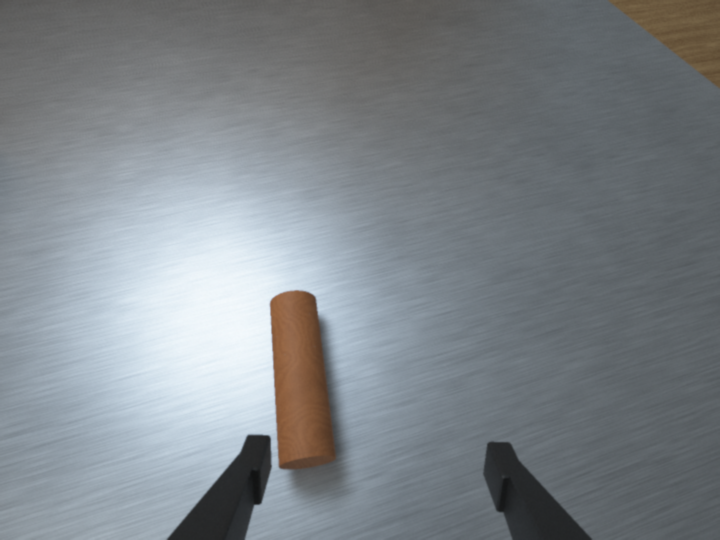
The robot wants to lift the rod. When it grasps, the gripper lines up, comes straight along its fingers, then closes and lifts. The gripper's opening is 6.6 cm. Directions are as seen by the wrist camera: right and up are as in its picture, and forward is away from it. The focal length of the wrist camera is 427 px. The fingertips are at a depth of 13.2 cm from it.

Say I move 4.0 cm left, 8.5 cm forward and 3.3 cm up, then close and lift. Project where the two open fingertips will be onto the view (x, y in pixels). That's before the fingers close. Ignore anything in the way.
(227, 316) and (357, 320)

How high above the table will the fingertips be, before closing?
2.0 cm

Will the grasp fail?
No.

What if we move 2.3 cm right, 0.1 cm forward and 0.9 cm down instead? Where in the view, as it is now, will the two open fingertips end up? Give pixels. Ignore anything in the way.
(347, 479) and (558, 485)

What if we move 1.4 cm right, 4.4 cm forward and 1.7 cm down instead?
(328, 446) and (488, 451)

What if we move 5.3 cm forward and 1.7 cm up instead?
(296, 359) and (449, 364)

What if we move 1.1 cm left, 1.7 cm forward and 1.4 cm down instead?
(250, 472) and (439, 477)

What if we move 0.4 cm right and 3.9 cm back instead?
(252, 526) and (553, 535)
